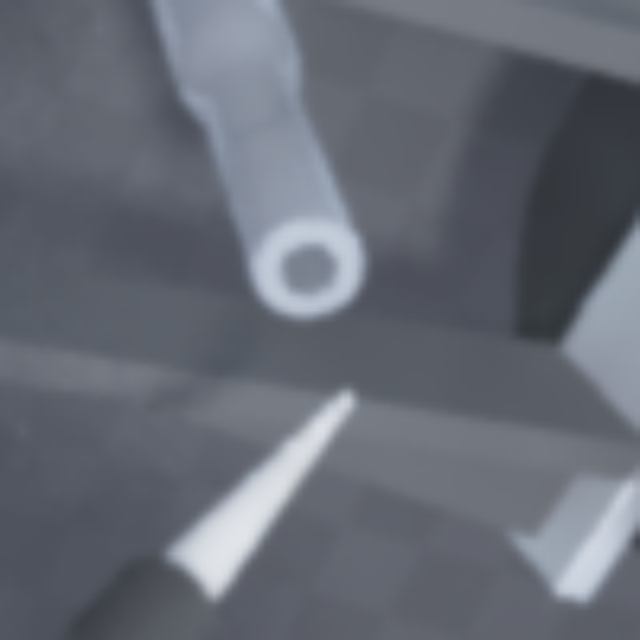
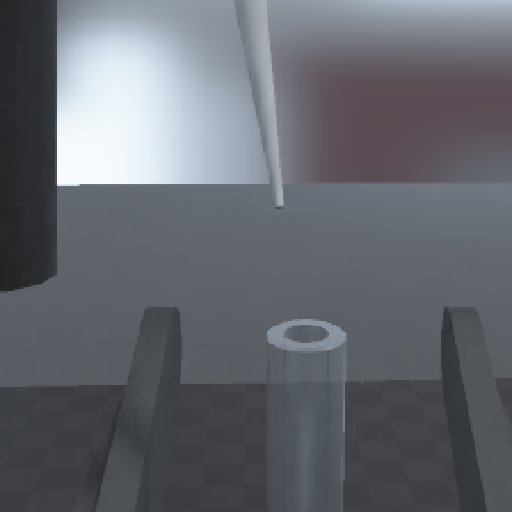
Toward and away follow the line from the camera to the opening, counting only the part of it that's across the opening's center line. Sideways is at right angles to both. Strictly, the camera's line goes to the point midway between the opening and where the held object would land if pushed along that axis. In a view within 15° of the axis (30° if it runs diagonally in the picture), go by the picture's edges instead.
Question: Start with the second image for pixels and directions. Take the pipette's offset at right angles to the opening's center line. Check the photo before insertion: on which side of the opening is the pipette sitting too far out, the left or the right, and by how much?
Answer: The left, 3.8 mm
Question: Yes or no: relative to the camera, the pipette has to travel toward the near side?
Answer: No
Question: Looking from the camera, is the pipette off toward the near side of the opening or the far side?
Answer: Near side
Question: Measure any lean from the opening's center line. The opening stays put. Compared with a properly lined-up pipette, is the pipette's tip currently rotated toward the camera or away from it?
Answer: The tip is rotated 30° toward the camera.
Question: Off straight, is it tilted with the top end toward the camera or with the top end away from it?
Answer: Top away
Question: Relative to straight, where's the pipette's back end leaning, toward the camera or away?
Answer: It's leaning away from the camera.
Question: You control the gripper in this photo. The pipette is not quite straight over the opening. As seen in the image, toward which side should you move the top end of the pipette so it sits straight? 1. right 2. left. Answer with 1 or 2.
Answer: 1
